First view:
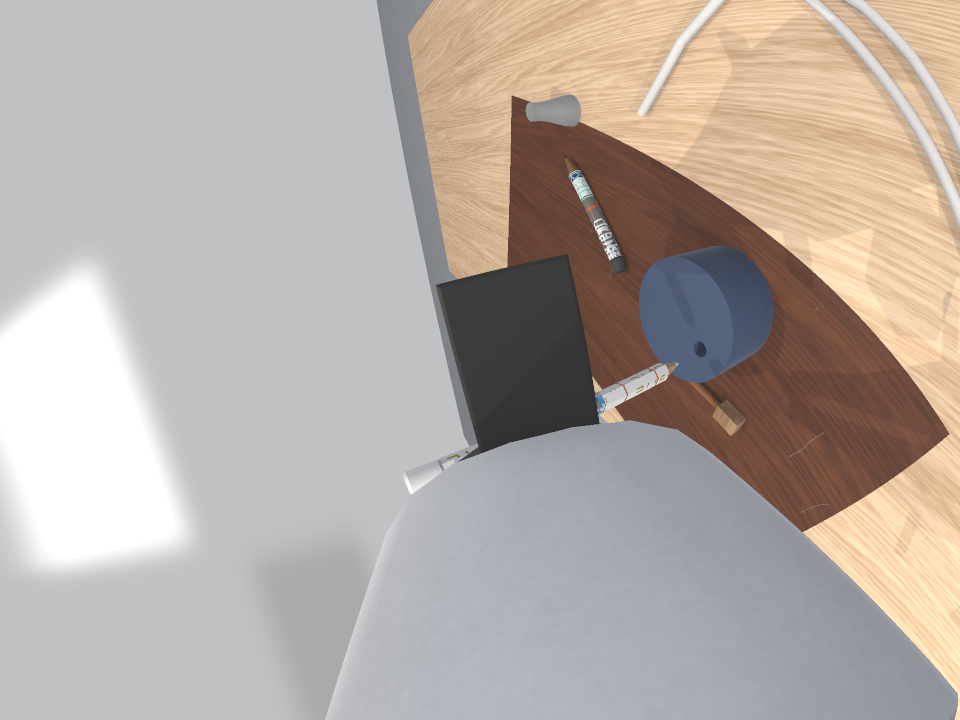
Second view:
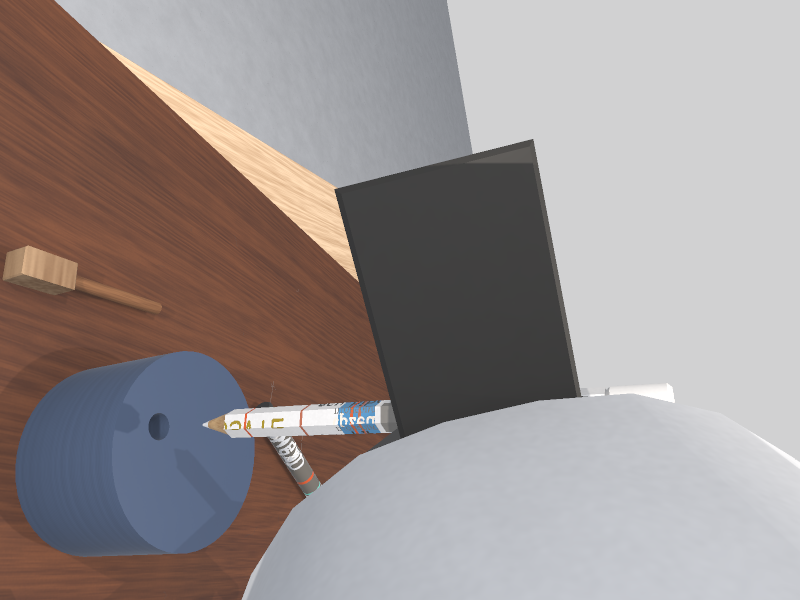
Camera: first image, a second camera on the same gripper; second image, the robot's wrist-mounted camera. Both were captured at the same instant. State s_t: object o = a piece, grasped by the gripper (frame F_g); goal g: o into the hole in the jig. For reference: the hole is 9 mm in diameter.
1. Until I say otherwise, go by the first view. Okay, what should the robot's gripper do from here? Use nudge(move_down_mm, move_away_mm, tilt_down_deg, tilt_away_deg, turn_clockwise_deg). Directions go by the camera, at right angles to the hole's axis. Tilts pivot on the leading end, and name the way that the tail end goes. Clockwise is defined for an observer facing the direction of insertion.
nudge(-1.4, 3.2, -1, 6, 0)
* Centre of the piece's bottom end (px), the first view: (678, 363)
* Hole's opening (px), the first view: (699, 349)
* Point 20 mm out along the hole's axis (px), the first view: (675, 361)
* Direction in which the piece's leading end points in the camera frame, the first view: [0.89, -0.30, 0.33]
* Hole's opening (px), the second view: (159, 426)
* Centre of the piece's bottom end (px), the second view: (203, 424)
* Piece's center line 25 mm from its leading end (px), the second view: (266, 421)
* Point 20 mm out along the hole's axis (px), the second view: (206, 419)
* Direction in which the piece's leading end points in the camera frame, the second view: [-0.89, 0.13, 0.43]
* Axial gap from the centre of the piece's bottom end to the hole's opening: 21 mm
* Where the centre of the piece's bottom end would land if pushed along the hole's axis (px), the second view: (151, 431)
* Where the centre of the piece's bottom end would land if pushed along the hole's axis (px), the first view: (704, 349)
